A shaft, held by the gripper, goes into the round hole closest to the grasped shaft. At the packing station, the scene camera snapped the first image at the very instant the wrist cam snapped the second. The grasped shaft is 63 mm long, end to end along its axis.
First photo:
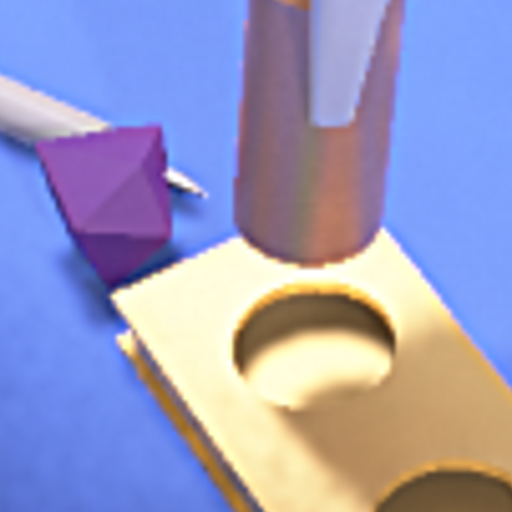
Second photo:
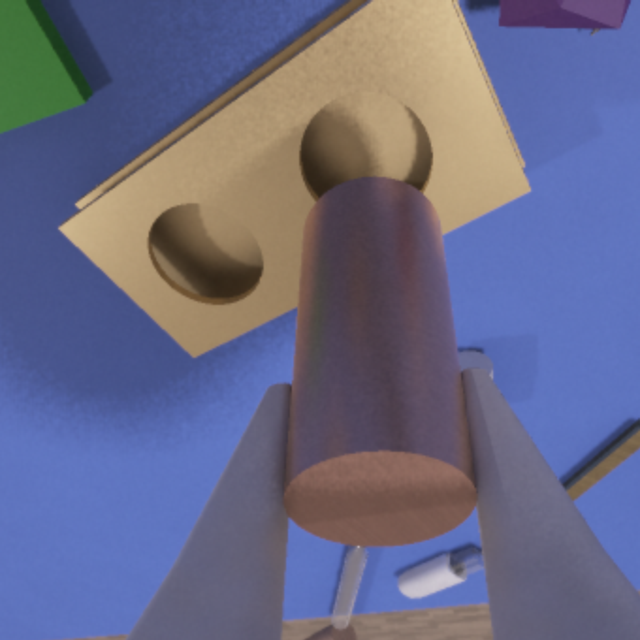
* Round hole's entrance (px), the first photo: (313, 343)
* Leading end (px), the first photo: (308, 214)
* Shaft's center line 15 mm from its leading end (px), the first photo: (313, 157)
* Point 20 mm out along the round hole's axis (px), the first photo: (310, 276)
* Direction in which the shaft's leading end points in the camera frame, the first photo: [-0.13, 0.80, 0.59]
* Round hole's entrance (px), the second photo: (365, 163)
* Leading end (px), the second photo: (372, 240)
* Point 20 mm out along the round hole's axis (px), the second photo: (361, 205)
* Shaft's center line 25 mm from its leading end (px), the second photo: (374, 325)
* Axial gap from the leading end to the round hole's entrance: 34.4 mm
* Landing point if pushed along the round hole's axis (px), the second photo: (378, 163)
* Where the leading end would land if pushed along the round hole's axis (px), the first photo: (313, 330)
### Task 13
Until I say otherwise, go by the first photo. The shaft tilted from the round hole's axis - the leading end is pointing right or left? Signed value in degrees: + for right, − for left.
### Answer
-5
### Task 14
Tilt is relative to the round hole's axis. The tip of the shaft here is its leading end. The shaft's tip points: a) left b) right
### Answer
a
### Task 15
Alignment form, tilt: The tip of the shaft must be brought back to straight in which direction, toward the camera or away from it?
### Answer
The tip must be brought back 3° away from the camera.
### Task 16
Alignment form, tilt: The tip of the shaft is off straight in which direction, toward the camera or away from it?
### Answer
The tip is off straight by 3° toward the camera.
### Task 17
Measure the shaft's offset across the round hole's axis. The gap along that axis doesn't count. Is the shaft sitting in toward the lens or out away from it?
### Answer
out
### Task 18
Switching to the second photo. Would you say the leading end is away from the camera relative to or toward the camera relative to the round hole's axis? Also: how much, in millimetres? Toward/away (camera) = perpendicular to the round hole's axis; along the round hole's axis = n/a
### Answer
0.4 mm toward
